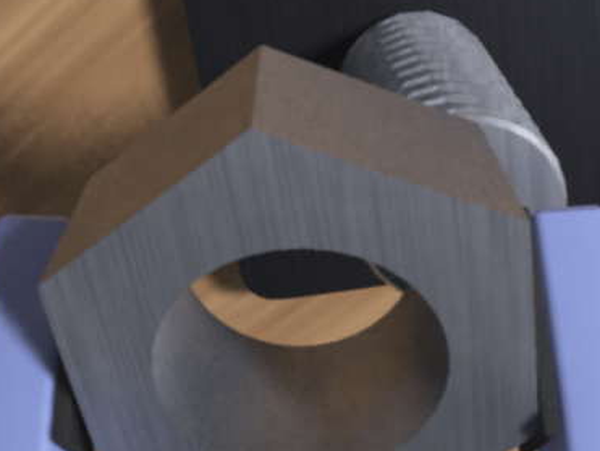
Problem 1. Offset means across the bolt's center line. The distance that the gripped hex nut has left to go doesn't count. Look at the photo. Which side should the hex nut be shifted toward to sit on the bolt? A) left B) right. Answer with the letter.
B
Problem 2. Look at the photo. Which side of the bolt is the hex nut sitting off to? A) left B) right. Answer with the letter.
A
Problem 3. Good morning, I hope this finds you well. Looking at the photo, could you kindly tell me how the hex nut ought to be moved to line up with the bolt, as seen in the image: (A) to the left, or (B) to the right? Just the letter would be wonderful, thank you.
B
